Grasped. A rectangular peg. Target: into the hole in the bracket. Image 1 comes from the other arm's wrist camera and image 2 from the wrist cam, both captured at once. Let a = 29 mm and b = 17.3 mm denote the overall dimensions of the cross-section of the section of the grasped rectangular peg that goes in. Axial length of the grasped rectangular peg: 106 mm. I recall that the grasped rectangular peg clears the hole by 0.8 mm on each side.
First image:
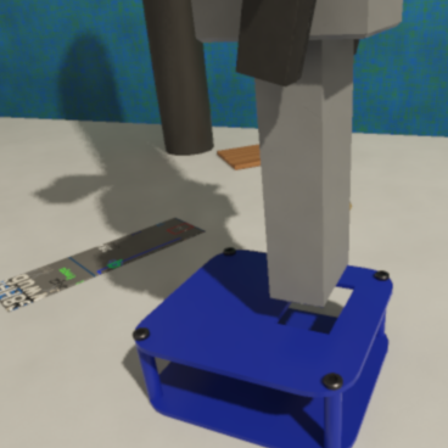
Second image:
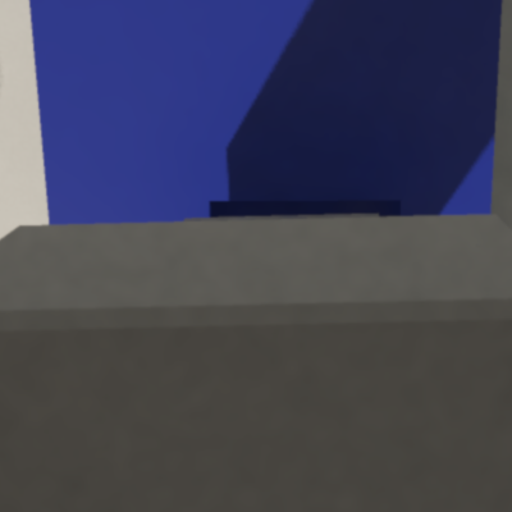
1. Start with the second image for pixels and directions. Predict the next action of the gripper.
Move the rectangular peg 3.3 mm right. Then slide it straight in.
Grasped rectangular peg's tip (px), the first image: [311, 280]
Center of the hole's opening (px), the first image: [316, 303]
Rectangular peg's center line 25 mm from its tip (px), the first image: [310, 210]
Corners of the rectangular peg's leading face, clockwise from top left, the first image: [302, 258], [346, 264], [322, 307], [273, 298]
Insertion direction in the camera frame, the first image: [0.05, 0.87, 0.49]
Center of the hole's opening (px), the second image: [305, 259]
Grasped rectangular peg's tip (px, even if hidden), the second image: [283, 271]
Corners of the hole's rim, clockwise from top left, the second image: [209, 201], [400, 200], [398, 316], [213, 317]
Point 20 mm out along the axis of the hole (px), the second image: [304, 287]
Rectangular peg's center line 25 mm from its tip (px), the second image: [279, 311]
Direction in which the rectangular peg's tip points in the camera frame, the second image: [0.00, -0.36, 0.93]
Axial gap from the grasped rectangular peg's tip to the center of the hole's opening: 11.0 mm
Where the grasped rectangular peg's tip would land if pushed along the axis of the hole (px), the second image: [284, 257]
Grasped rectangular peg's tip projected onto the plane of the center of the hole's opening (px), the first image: [312, 308]
